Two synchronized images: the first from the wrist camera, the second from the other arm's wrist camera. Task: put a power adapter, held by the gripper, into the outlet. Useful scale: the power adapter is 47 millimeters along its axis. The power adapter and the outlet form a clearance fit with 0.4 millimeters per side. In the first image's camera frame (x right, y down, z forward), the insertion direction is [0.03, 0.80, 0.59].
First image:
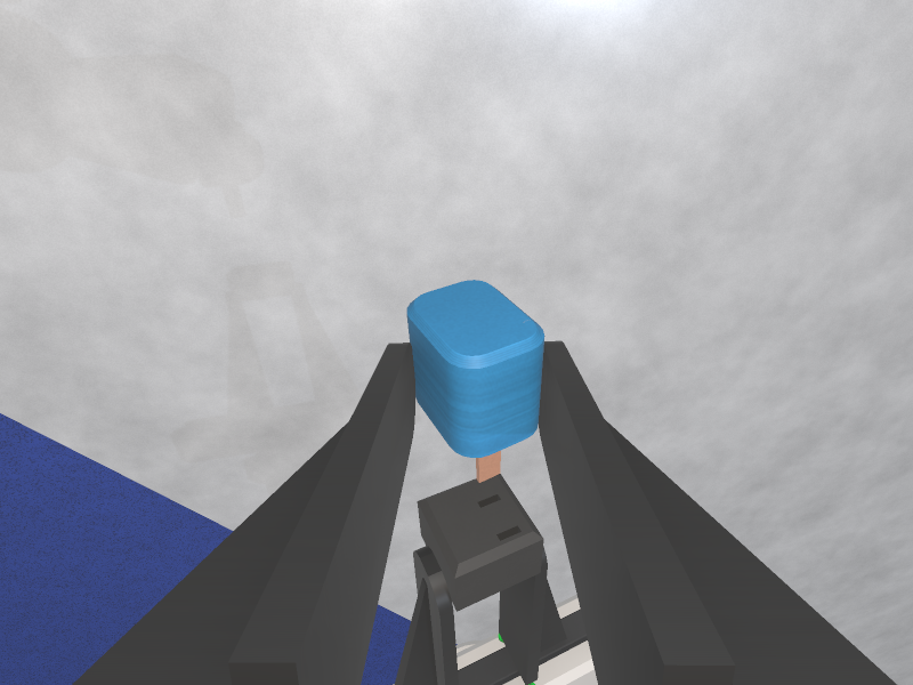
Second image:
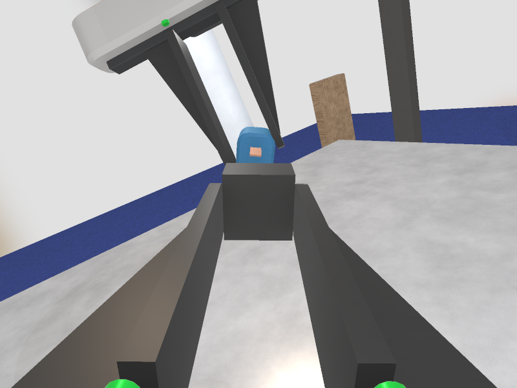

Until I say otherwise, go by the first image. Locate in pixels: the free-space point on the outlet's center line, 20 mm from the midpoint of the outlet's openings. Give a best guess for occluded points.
[499, 472]
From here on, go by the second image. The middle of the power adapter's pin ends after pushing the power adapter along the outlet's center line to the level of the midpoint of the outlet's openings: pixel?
[253, 183]
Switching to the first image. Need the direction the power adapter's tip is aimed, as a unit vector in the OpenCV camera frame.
[0.03, 0.81, 0.59]
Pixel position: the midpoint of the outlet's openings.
[498, 516]
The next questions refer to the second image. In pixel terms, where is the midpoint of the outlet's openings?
[270, 185]
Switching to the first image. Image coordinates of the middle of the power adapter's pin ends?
[476, 460]
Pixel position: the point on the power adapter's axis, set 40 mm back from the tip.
[473, 339]
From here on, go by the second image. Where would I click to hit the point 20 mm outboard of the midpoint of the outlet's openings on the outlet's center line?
[268, 173]
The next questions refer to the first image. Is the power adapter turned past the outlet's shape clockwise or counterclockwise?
counterclockwise
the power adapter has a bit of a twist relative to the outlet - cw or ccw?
ccw
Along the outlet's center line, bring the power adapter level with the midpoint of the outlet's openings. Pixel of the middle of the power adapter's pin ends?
[477, 528]
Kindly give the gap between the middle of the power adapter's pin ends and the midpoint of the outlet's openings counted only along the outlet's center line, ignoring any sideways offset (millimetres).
29.6 mm
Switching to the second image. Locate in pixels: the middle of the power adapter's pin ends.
[254, 166]
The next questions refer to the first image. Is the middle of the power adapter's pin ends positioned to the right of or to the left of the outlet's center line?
Left
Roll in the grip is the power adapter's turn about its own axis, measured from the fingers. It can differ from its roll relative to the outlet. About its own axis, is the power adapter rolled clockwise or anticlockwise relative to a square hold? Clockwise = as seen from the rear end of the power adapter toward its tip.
Anticlockwise
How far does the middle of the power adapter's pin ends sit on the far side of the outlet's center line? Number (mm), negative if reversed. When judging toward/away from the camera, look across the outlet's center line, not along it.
-4.2
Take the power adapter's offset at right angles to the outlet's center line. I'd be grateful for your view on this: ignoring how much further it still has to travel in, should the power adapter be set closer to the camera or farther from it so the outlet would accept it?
farther
